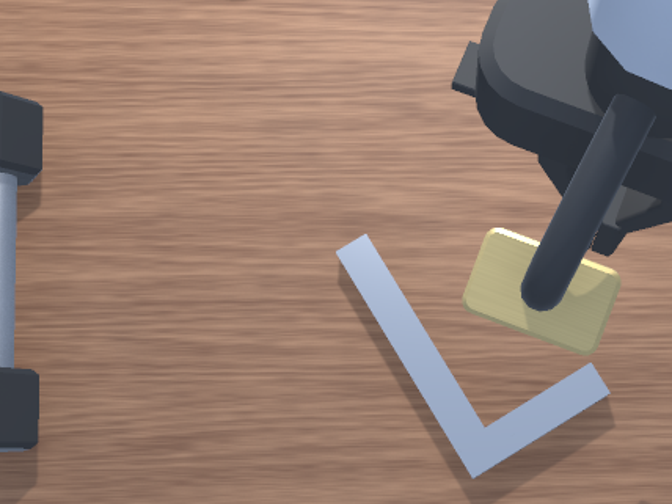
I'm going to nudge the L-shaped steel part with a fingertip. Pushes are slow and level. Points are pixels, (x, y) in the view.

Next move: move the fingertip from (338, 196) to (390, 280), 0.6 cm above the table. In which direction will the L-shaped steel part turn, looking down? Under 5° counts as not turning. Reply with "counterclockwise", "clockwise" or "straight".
straight
